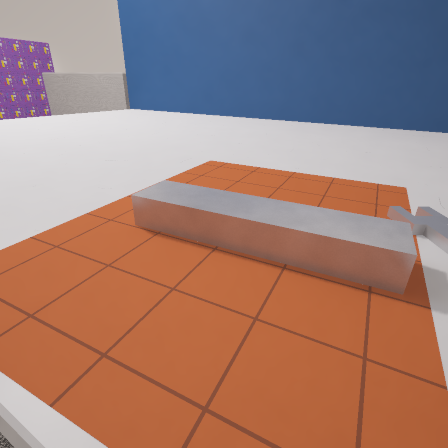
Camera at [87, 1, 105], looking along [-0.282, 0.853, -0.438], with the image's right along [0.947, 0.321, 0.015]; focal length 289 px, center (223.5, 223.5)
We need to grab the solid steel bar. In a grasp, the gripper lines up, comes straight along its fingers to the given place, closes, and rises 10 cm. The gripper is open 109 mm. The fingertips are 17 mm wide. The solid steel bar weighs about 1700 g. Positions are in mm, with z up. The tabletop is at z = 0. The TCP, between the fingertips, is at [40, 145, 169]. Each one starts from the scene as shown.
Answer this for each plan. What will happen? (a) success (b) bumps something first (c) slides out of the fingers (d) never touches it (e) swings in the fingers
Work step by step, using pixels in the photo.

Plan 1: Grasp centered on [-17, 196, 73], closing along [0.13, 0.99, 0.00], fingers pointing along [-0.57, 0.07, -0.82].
Open fingertips: [118, 143] and [209, 123]
Their height above the table: 73 mm
Way in: clear.
Between the pads: nothing. They close 52 mm short of it.
Answer: d

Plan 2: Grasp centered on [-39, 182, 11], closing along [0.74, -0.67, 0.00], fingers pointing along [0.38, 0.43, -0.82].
Open fingertips: [129, 192] and [168, 243]
Their height above the table: 11 mm
Way in: clear.
The fingers overlap it by 17 mm from their tips.
They meet a corner or a slope.
That's too steep for friction to hold.
Answer: c
